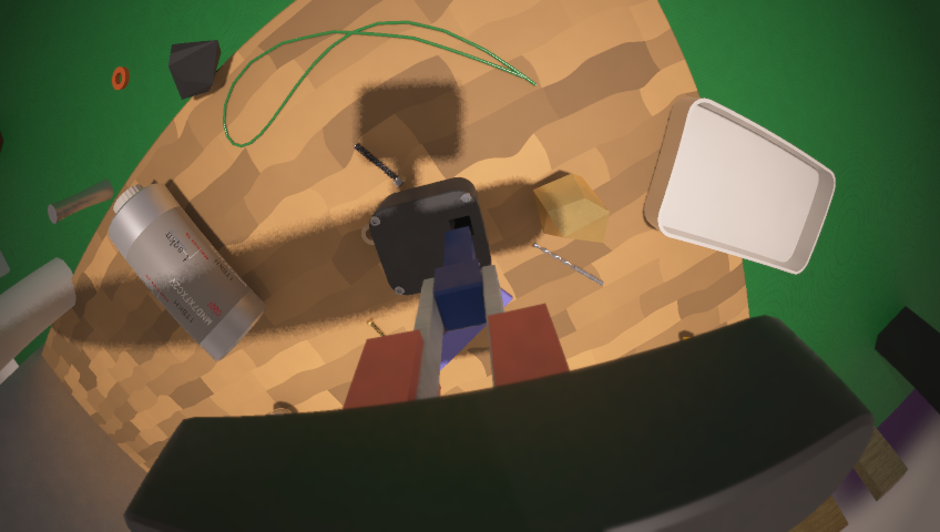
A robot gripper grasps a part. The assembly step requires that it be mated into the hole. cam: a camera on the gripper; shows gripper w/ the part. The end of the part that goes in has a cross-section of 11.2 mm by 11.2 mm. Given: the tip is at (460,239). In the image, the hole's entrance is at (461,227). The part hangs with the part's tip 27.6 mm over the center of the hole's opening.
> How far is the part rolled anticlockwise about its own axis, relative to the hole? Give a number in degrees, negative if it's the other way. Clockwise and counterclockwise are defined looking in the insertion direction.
0
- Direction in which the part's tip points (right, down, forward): [-0.02, -0.41, 0.91]
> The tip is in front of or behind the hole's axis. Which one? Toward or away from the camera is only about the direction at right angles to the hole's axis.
In front
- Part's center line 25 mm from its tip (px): (460,260)
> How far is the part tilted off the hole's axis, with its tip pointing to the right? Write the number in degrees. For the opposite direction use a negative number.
-1
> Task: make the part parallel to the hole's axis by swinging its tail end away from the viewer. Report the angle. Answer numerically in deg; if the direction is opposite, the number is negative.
1
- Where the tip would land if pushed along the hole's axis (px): (460,221)
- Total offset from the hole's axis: 3 mm
